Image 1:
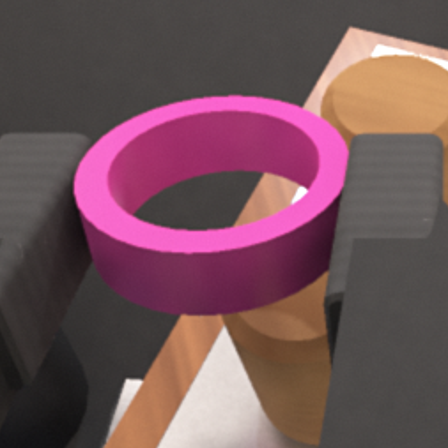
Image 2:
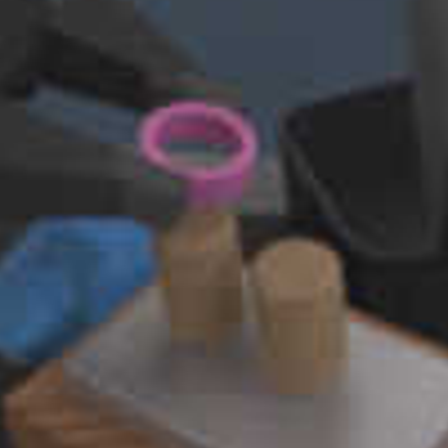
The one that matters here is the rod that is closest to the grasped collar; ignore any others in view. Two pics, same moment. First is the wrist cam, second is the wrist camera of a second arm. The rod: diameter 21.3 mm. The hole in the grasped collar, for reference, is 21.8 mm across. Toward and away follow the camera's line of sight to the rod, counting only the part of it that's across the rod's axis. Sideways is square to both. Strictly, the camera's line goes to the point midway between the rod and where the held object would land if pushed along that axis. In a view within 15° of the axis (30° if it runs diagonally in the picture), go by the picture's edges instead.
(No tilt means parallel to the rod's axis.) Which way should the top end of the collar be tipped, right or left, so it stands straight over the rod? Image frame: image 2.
It should be tipped left.

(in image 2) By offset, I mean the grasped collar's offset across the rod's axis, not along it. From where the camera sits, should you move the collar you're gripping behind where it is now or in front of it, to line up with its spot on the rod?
In front

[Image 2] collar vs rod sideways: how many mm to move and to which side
3.0 mm, left

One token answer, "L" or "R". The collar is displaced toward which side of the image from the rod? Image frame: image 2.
R

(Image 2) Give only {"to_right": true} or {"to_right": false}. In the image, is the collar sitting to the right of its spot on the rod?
{"to_right": true}

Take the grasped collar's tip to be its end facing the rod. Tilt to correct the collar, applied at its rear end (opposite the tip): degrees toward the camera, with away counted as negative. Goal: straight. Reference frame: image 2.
-10°

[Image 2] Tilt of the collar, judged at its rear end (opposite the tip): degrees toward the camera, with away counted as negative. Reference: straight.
10°
